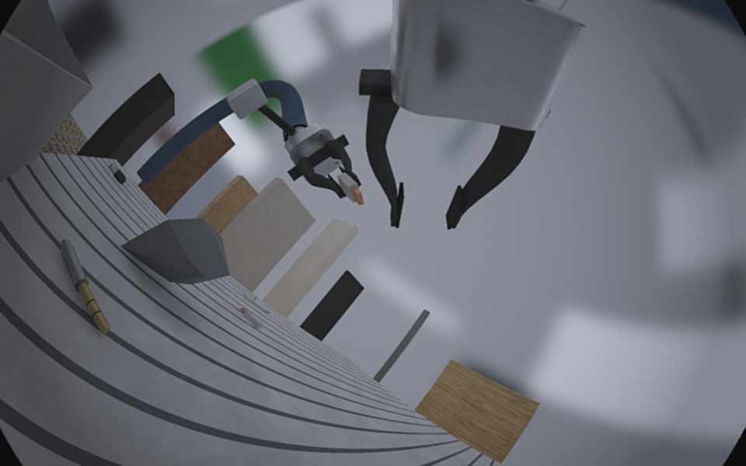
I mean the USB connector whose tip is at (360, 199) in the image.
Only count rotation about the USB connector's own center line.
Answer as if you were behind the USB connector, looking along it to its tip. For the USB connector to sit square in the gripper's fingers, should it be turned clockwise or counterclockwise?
Clockwise
